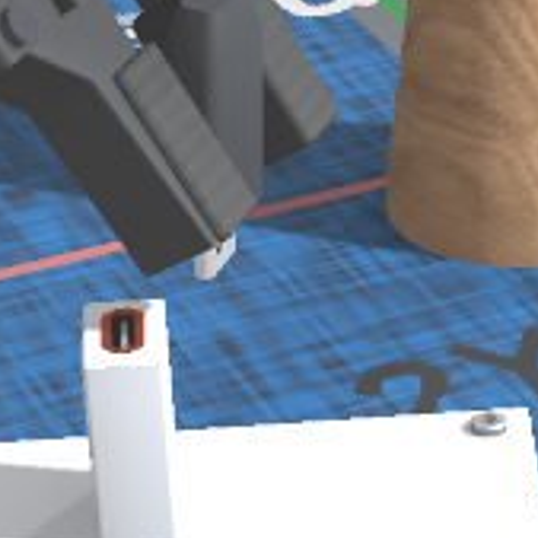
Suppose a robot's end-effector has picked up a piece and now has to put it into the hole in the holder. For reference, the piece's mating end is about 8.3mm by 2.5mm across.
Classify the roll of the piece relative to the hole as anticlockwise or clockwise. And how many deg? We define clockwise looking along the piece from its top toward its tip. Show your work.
Across its tip, its midline runs from (205,260) to (224,265)
Matched to the hole, that would run from (204,263) to (225,262)
So it's rolled about 25° clockwise
Answer: clockwise, 25 degrees

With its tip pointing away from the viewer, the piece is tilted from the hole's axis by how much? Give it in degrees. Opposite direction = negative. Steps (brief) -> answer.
Tip at (215,263)
30 mm back along its center line: (213,45)
If it were straight, that would be at (198,35)
The difference has a component of 9.8 px toward the viewer
At about 3.62 px/mm, that's 9.8 / 3.62 = 2.7 mm
Its top leans asin(2.7 / 30) = 5° that way, so its tip points away from the viewer
Answer: 5

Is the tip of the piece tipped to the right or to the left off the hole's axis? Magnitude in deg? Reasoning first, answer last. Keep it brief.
Tip at (215,263)
30 mm back along its center line: (213,45)
If it were straight, that would be at (198,35)
The difference has a component of 13.9 px to the right
At about 8.68 px/mm, that's 13.9 / 8.68 = 1.6 mm
Its top leans asin(1.6 / 30) = 3° that way, so its tip points to the left
Answer: left, 3 degrees

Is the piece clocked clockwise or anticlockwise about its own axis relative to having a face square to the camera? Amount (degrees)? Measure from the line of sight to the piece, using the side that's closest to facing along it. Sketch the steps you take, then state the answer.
Across its tip, its midline runs from (205,260) to (224,265)
Square to the camera, that would run from (204,263) to (225,263)
So it's rolled about 25° clockwise
Answer: clockwise, 25 degrees
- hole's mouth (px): (123,330)
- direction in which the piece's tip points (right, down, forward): [-0.04, 0.84, 0.55]
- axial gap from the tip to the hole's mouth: 8.1 mm
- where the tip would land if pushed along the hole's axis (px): (219,322)
